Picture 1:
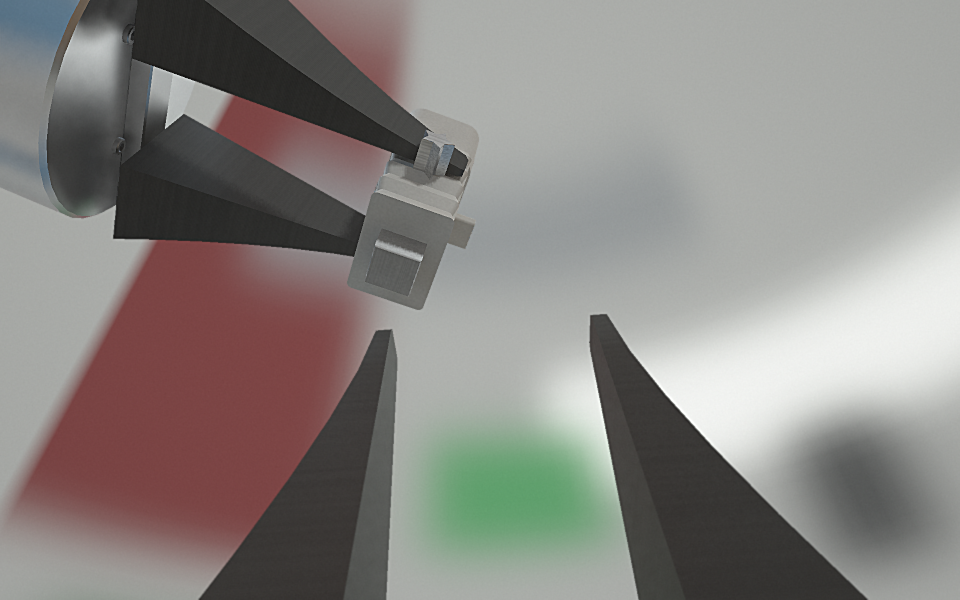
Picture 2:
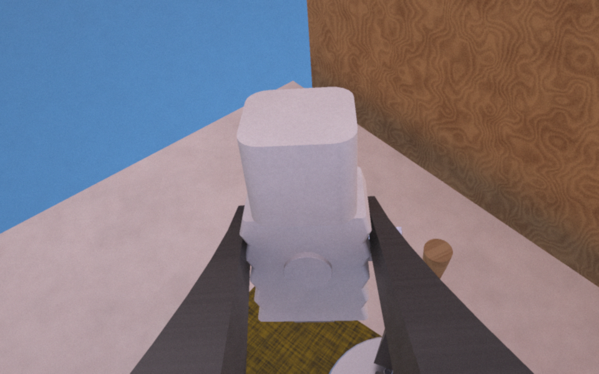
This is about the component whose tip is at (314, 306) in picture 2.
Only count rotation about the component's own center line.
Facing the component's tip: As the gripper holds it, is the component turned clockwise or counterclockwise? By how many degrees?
Counterclockwise, 4°
